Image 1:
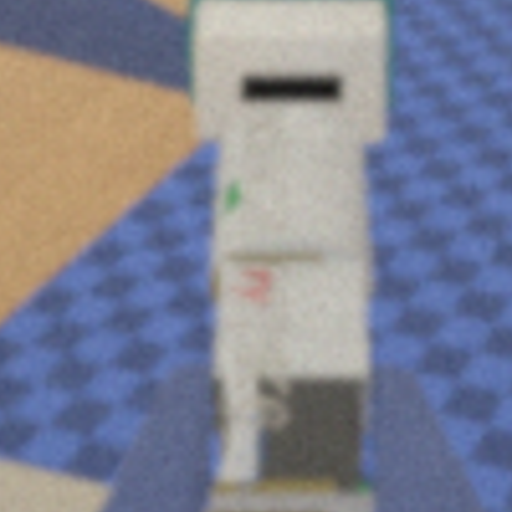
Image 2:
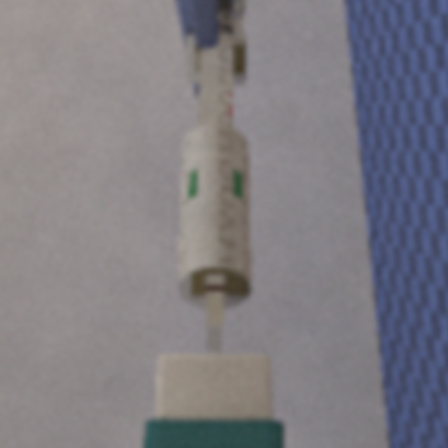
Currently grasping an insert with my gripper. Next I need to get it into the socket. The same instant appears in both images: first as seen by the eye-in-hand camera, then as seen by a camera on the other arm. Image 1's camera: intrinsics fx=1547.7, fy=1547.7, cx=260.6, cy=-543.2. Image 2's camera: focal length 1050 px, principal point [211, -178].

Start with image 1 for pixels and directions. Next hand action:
It's lined up and straight, so push it straight in.
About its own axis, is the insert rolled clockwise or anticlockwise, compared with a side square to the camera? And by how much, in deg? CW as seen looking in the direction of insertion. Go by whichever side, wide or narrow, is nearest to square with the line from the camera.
0°
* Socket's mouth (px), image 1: [291, 88]
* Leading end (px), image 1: [291, 115]
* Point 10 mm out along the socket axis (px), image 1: [291, 135]
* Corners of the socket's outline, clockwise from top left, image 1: [240, 74], [342, 74], [342, 103], [240, 102]
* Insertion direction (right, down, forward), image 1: [0.02, -0.17, 0.99]
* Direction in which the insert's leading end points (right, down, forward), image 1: [0.02, -0.17, 0.99]
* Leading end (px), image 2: [214, 339]
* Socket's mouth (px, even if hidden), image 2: [214, 381]
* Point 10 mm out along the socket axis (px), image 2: [214, 310]
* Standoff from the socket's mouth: 5.8 mm
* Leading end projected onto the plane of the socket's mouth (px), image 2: [214, 381]
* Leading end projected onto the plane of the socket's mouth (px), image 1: [291, 88]
